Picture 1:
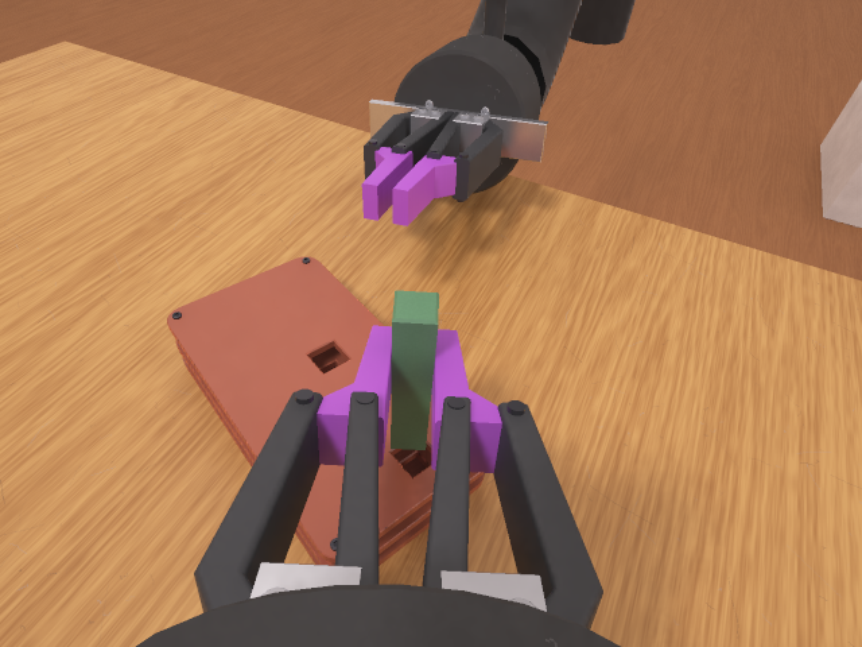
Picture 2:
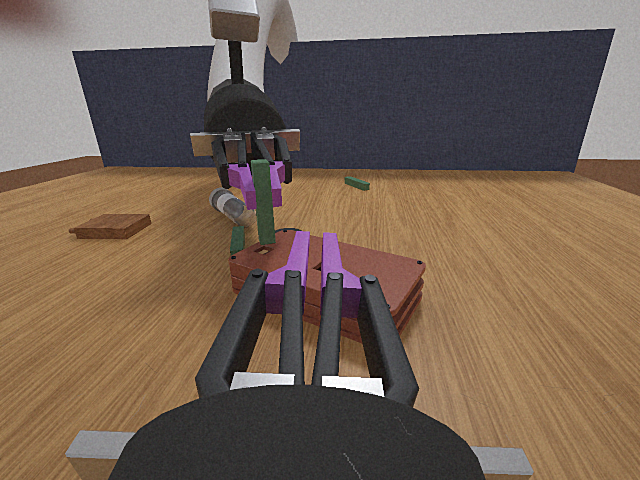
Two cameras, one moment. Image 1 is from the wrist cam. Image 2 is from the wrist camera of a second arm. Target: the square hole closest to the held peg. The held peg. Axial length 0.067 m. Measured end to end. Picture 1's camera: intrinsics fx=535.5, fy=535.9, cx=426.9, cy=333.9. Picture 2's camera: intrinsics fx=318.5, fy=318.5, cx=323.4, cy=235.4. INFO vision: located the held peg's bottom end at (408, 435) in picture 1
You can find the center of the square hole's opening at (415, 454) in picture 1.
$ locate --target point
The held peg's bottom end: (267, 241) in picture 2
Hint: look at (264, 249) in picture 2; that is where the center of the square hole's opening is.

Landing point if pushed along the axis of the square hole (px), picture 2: (267, 250)
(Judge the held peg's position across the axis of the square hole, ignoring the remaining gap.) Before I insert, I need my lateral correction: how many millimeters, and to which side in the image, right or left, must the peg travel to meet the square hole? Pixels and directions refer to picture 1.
2.9 mm, right
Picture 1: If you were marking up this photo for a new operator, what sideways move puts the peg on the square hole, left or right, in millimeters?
Right, 2.9 mm
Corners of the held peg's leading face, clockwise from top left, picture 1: (395, 422), (424, 423), (423, 449), (393, 447)
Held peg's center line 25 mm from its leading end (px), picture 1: (411, 395)
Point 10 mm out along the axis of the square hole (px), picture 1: (416, 440)
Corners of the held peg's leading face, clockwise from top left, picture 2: (259, 240), (272, 238), (274, 243), (261, 245)
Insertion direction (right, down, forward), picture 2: [0.02, 0.92, 0.39]
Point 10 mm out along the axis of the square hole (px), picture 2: (263, 238)
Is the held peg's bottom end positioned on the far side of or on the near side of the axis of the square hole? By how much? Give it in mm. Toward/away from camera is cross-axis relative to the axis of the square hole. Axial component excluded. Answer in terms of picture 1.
2.9 mm to the far side
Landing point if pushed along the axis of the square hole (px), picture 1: (408, 447)
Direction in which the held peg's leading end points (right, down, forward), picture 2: [0.02, 0.92, 0.39]
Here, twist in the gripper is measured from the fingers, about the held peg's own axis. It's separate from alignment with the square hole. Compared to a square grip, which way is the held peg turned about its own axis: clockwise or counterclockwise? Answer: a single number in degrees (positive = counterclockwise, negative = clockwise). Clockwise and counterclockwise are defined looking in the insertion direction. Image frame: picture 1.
0
